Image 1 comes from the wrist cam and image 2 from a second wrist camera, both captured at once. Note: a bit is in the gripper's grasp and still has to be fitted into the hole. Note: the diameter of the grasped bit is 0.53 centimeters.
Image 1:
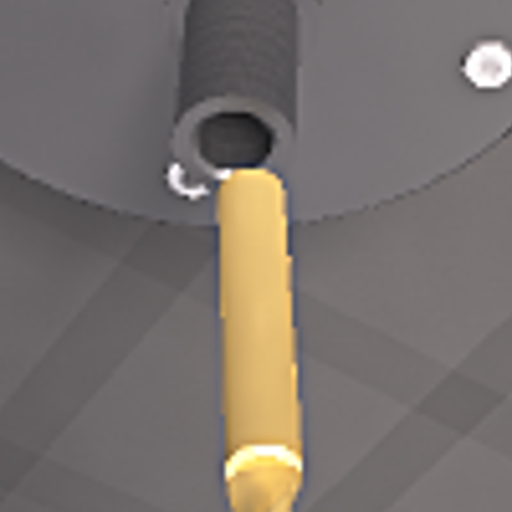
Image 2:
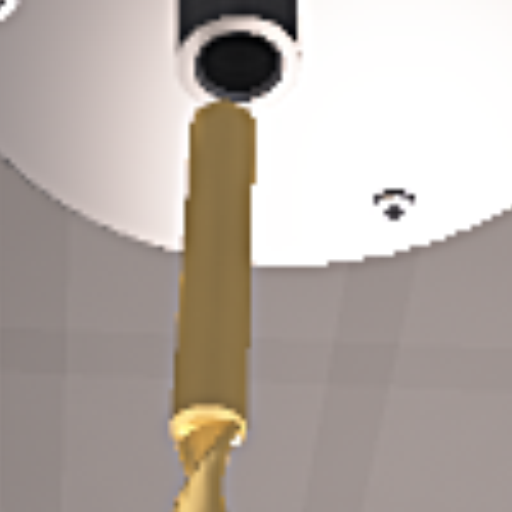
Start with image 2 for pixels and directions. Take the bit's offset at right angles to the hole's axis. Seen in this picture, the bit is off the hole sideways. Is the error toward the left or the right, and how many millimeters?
Toward the left, 1.4 mm
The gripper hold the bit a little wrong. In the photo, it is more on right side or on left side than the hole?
Left side
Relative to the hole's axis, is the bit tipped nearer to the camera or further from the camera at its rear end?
further
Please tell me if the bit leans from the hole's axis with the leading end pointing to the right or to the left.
right
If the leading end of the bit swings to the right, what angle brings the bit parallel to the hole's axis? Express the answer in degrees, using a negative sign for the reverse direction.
-3
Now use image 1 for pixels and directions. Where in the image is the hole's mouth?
[234, 146]
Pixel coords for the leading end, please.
[250, 190]
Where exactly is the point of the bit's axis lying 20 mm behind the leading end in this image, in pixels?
[258, 357]
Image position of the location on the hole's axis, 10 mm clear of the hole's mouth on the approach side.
[229, 222]
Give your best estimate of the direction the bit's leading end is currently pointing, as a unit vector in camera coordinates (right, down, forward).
[-0.07, -0.68, 0.73]
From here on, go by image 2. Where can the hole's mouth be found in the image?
[238, 67]
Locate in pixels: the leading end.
[223, 120]
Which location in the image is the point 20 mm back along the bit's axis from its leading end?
[214, 305]
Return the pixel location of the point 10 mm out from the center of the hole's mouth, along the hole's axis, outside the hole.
[241, 147]
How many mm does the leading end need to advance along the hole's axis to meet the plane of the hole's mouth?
5.9 mm
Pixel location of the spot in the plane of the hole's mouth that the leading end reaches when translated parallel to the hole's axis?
[222, 74]
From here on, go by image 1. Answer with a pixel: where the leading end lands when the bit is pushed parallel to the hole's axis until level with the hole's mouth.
[252, 146]
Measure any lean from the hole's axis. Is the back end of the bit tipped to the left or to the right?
right
